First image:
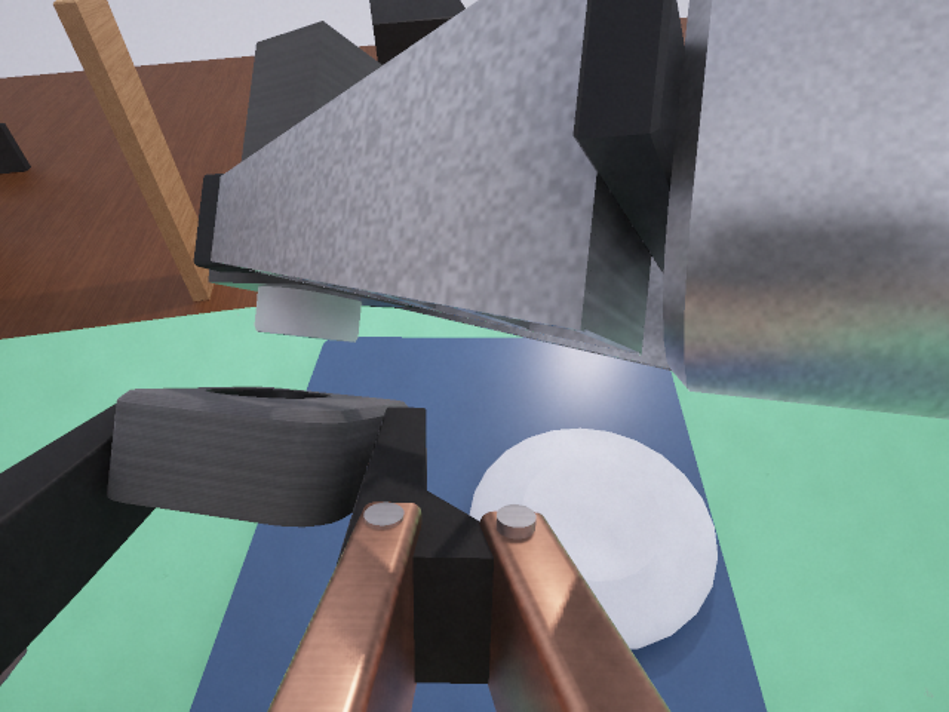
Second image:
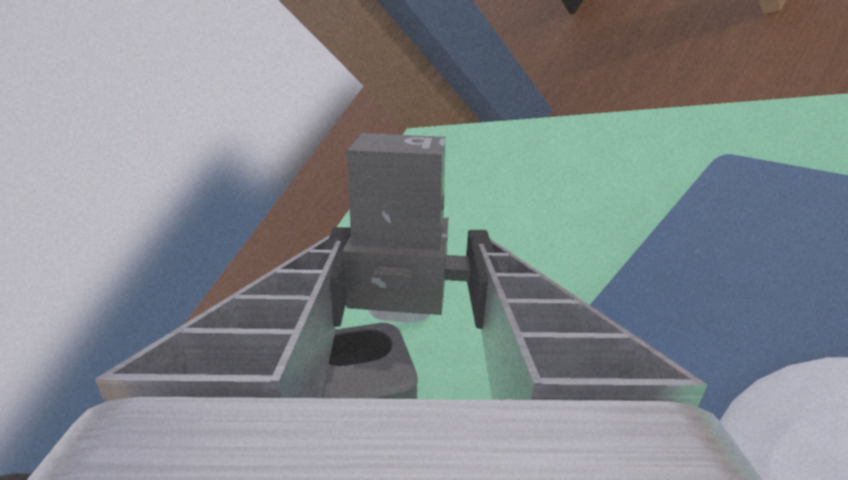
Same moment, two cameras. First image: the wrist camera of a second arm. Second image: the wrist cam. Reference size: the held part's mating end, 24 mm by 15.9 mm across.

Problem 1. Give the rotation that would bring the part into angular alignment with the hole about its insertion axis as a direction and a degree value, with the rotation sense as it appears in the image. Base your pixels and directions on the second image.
anticlockwise 21.7 deg
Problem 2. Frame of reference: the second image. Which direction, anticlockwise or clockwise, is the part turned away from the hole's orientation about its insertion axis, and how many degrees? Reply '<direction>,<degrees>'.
clockwise,21.7
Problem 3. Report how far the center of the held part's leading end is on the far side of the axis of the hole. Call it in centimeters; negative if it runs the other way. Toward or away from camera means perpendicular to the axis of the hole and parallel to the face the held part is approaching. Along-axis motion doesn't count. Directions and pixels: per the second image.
0.53
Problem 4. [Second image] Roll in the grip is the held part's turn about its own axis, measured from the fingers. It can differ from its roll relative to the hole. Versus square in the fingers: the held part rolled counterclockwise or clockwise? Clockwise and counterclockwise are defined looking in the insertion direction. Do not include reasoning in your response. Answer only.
Clockwise
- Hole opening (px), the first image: [272, 393]
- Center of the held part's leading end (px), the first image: [308, 337]
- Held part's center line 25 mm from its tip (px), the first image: [320, 224]
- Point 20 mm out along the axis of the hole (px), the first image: [282, 288]
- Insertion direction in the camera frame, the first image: [-0.09, 1.00, -0.02]
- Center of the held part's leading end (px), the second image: [400, 309]
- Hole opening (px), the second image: [355, 346]
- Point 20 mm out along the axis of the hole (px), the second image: [353, 299]
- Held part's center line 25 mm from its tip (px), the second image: [399, 247]
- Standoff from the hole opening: 1.17 cm
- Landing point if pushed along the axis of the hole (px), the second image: [400, 335]
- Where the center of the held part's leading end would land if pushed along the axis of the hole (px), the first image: [302, 390]
